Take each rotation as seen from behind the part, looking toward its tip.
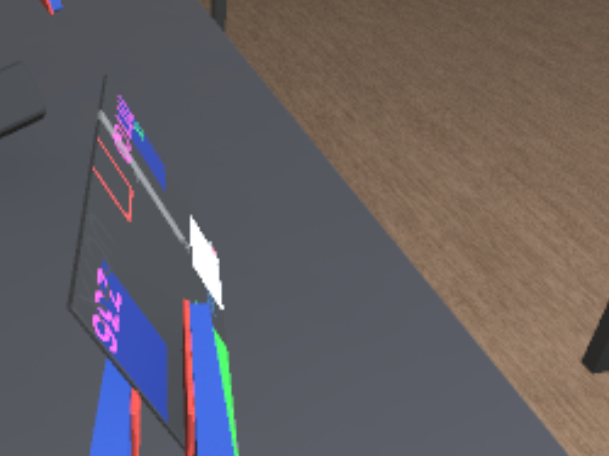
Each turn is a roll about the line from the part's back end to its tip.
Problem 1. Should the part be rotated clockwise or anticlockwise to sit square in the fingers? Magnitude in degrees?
clockwise, 30 degrees
